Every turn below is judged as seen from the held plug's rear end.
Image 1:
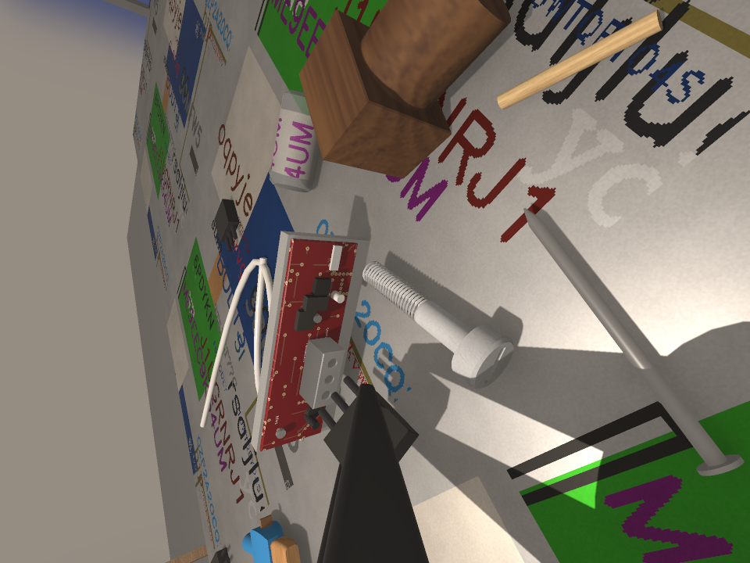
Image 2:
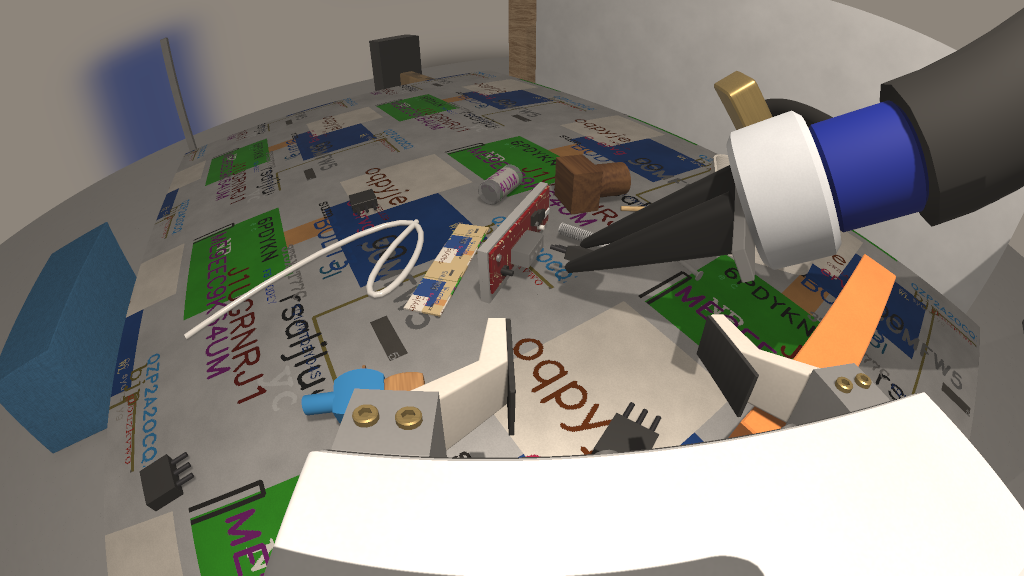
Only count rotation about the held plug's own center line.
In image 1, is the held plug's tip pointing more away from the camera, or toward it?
Away

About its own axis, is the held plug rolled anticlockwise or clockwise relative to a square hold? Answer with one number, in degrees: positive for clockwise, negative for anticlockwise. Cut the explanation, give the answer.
32
